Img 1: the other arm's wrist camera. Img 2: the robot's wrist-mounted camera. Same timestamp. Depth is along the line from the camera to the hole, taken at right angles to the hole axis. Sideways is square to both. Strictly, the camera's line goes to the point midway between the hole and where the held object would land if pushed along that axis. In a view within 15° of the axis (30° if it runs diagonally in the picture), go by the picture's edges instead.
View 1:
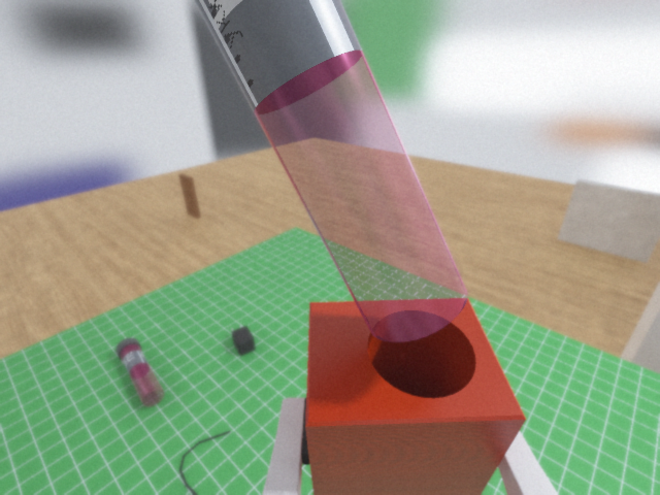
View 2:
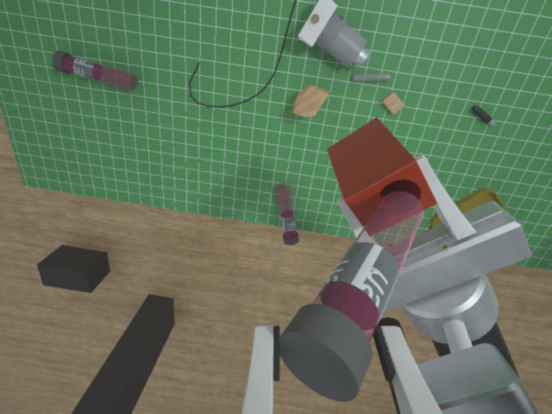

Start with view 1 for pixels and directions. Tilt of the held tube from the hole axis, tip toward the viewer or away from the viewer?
Toward
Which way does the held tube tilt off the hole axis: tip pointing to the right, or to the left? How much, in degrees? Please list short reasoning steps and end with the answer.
Tip at [417, 311]
50 mm back along its center line: [318, 105]
If it were straight, that would be at [461, 75]
The difference has a component of 147.9 px to the left
At about 5.68 px/mm, that's 147.9 / 5.68 = 26.0 mm
Its back end leans asin(26.0 / 50) = 31° that way, so its tip points to the right
=> Right, 31 degrees
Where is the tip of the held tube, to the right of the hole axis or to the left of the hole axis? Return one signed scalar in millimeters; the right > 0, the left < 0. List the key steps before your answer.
Tip at [417, 311], hole at [420, 349]
Gap along the axis ≈ 11.9 mm
Pushed straight in, it lands at [411, 344]
Its miss has a component of 9.6 px to the left
Scale that way ≈ 4.17 px/mm
Offset = 9.6 / 4.17 = 2.3 mm
=> -2.3
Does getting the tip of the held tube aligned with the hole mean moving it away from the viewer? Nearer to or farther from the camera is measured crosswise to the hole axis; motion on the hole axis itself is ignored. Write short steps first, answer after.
View 1: tip at [417, 311], hole at [420, 349]
View 2: tip at [401, 209], hole at [398, 198]
Let g be the gap along the axis, d the offset away from view 1's camera, and s the offset to the right in view 1
s ≈ -2.3 mm
In view 1 it looks 8.0 mm out along the axis: 0.63 g + 0.77 d + 0.01 s = 8.0
In view 2 it looks 6.2 mm out along the axis: 0.62 g - 0.73 d + 0.3 s = 6.2
Solving: g = 11.9 mm, d = 0.7 mm
=> No
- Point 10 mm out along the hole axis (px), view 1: [426, 321]
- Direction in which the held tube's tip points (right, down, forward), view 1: [0.45, 0.86, 0.24]
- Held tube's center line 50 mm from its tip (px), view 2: [374, 259]
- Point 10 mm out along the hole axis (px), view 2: [404, 207]
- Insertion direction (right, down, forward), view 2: [0.01, -0.55, 0.83]
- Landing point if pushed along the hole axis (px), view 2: [395, 198]
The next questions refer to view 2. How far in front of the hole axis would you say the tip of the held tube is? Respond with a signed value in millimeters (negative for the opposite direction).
1.5
